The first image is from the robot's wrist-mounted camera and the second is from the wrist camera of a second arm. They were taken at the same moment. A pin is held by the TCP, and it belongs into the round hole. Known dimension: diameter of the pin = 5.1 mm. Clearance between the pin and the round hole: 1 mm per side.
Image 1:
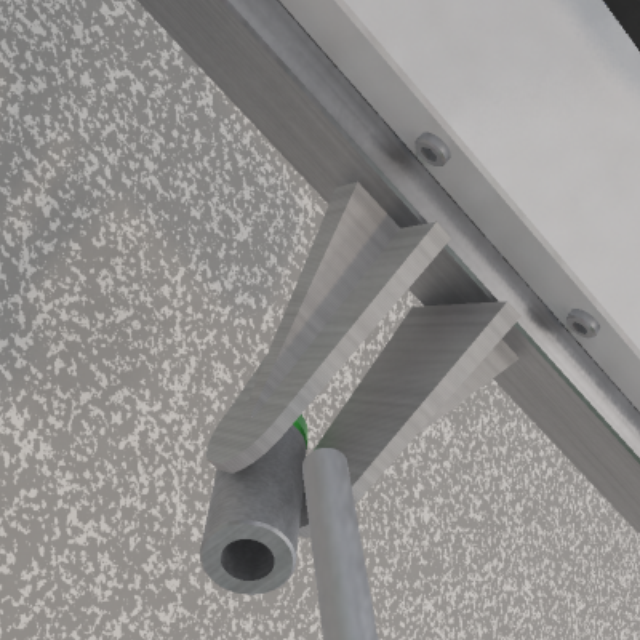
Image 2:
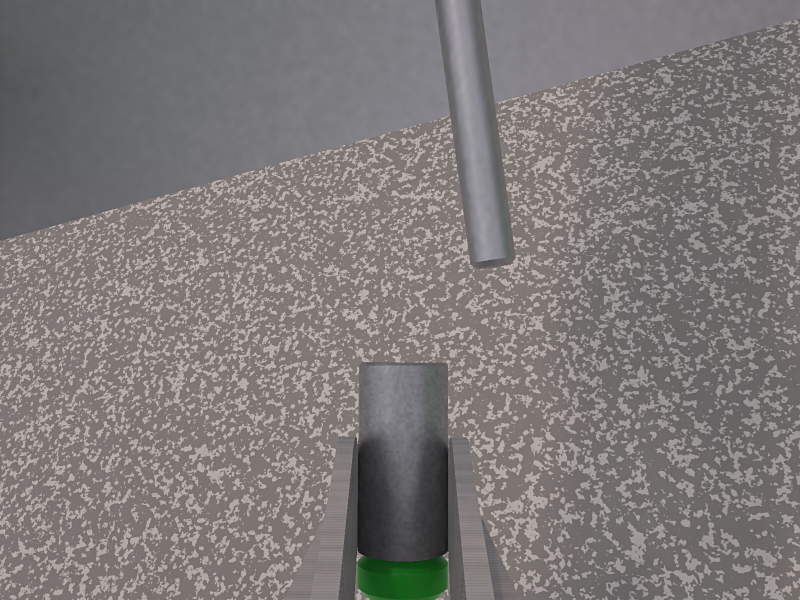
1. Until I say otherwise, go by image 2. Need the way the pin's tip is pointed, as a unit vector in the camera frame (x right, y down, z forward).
[0.13, 0.99, -0.03]
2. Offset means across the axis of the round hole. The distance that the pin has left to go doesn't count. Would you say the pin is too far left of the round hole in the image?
No
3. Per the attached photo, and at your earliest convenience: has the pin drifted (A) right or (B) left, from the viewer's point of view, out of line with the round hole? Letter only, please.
A
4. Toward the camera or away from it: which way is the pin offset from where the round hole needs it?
Toward
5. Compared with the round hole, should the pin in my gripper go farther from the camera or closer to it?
It should go farther from the camera.
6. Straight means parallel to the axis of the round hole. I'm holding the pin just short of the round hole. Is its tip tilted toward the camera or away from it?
Away from the camera.
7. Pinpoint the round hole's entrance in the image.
(403, 362)
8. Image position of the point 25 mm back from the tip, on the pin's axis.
(463, 46)
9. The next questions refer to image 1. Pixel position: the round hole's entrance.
(247, 560)
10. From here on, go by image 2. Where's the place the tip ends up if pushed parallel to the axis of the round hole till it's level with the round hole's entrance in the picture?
(494, 363)
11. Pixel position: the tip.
(493, 266)
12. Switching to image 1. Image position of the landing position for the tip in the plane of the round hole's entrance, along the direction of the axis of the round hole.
(328, 411)
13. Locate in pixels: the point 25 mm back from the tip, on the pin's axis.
(348, 625)
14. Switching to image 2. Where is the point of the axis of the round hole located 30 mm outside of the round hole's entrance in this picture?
(404, 156)
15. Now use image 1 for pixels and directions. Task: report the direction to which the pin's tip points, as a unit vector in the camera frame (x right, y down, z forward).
[-0.11, -0.62, 0.78]
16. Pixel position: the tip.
(324, 462)
